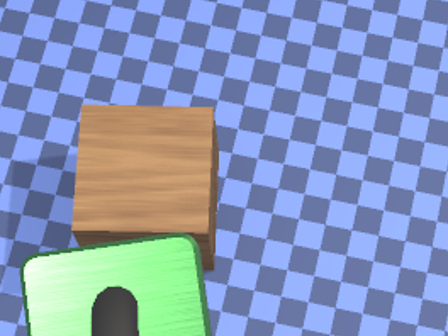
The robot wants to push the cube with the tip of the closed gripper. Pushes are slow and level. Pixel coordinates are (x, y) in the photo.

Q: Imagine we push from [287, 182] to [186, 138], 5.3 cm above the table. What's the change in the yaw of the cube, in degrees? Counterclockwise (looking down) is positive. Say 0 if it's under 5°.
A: 16
